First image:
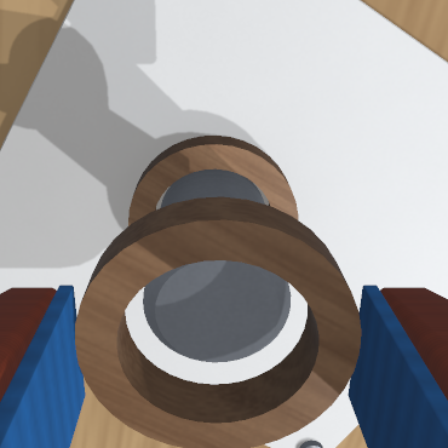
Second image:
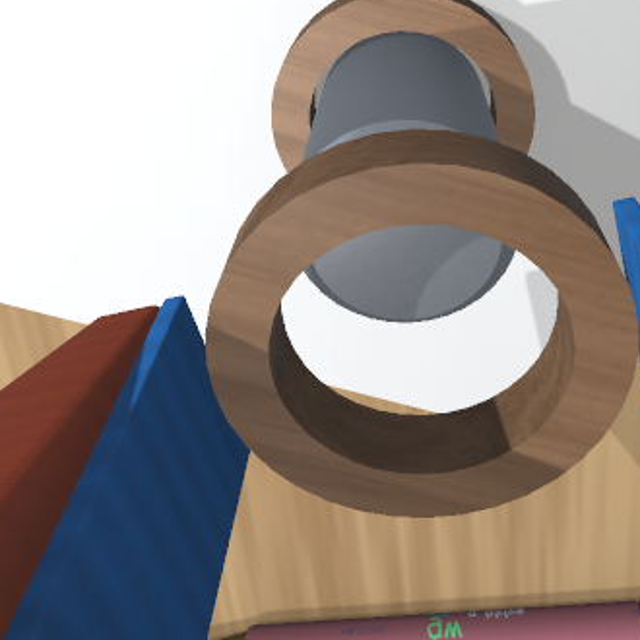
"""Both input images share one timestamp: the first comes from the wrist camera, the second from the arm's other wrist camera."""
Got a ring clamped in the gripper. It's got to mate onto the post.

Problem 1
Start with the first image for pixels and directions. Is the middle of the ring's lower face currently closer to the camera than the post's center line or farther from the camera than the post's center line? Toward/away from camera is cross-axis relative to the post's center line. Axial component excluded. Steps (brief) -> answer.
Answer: The first image: leading end at (216, 313), post at (217, 312)
The second image: leading end at (419, 306), post at (404, 238)
Let g be the gap along the axis, d the offset away from the first image's camera, and s the offset to the right in the first image
s ≈ -0.1 mm
In the first image it looks 0.1 mm out along the axis: 0.62 g + 0.79 d = 0.1
In the second image it looks 5.8 mm out along the axis: 0.54 g - 0.81 d + 0.23 s = 5.8
Solving: g = 5.0 mm, d = -3.8 mm
Answer: Closer
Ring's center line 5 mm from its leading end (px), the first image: (217, 340)
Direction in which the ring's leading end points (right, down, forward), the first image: [0.00, -0.34, 0.94]
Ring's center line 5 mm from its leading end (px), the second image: (421, 346)
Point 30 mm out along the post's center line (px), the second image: (409, 561)
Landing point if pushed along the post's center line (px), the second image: (417, 271)
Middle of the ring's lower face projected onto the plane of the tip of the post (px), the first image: (215, 290)
